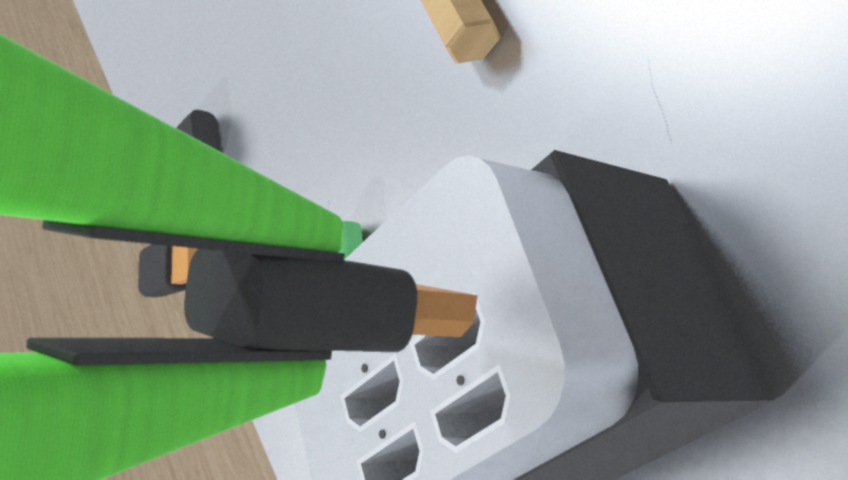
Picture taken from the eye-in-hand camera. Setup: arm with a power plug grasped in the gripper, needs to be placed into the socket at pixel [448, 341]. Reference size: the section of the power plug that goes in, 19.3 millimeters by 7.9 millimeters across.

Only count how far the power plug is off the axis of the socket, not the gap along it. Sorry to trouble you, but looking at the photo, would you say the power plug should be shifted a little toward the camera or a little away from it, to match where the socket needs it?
away

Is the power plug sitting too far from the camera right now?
No

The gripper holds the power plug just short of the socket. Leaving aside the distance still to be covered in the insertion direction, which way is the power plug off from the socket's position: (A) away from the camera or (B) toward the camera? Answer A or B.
B

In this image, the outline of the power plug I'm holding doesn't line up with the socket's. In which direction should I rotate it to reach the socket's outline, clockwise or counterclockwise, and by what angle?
Counterclockwise, 36.3°.

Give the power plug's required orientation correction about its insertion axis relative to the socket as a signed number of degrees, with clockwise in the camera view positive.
-36.3°

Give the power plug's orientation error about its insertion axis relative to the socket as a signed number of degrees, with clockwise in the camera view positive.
36.3°

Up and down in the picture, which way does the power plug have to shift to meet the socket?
Down
